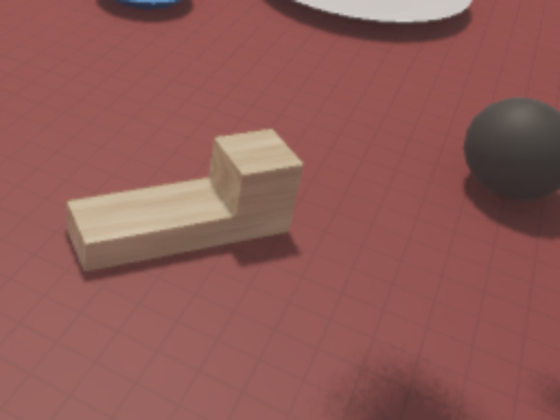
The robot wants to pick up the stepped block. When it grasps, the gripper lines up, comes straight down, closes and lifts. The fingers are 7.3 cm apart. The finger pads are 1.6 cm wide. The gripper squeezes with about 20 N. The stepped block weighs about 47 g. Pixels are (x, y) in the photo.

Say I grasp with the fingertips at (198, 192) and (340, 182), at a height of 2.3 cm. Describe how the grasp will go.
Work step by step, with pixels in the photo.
Way in: clear.
The fingers overlap it by 1.8 cm from their tips.
Width at the pads: 3.3 cm
Once gripped, the pads press on it head-on.
Weight: about 47 g
Center of mass: (202, 202), 2.7 cm horizontally from the middle of where it's gripped
The pads can hold that.
Answer: It's held firmly, and lifts cleanly.
